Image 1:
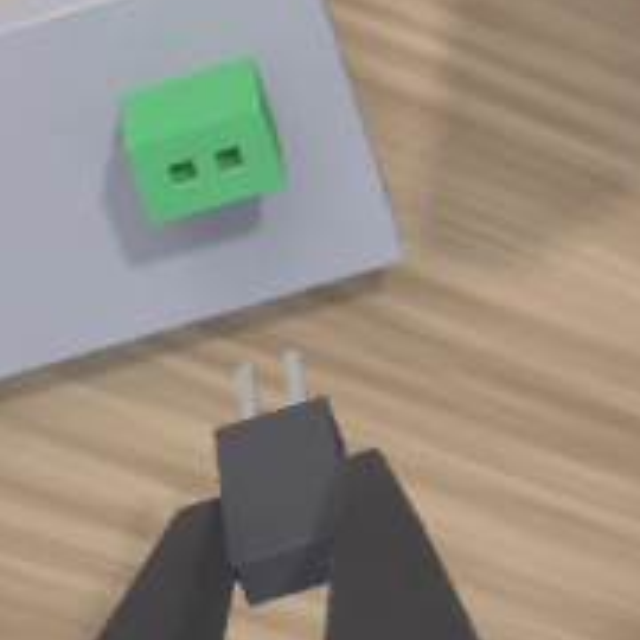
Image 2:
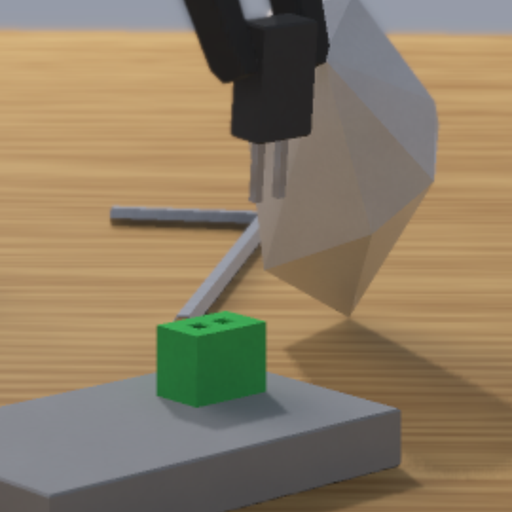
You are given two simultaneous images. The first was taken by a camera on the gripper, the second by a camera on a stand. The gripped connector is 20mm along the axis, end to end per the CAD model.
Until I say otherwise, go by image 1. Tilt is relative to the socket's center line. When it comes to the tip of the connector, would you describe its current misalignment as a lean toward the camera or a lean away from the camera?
Toward
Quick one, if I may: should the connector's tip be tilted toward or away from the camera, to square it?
Away
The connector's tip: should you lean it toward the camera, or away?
away
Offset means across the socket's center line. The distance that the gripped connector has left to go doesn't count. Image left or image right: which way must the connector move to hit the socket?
Image left
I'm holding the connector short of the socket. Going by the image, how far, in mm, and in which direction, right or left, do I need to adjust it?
2.7 mm, left
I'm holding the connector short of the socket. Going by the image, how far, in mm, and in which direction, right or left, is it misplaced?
2.7 mm, right
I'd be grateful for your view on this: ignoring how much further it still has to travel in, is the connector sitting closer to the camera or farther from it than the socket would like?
farther
